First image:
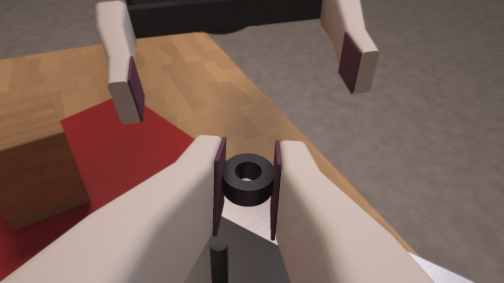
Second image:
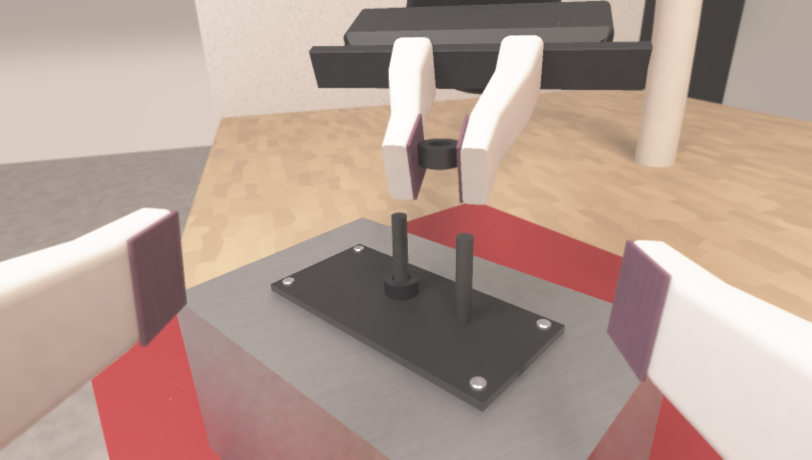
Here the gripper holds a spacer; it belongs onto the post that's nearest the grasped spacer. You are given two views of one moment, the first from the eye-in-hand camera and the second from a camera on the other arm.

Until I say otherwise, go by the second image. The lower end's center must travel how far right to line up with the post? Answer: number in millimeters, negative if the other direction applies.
+8.5

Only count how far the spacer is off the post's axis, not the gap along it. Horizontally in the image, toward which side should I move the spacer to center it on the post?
The right.
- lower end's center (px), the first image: (247, 187)
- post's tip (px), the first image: (218, 242)
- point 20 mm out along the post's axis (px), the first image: (217, 202)
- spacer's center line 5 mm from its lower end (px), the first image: (248, 175)
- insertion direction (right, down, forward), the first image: [-0.04, 0.77, 0.64]
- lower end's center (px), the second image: (439, 163)
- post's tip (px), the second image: (465, 236)
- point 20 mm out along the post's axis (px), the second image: (466, 180)
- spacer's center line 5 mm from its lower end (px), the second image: (439, 148)
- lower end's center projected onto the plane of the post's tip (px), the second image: (439, 235)
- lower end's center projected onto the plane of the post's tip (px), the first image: (245, 241)

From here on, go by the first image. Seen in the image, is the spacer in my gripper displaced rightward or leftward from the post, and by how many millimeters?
Rightward, 8.5 mm

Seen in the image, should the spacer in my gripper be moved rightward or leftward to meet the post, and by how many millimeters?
Leftward, 8.5 mm
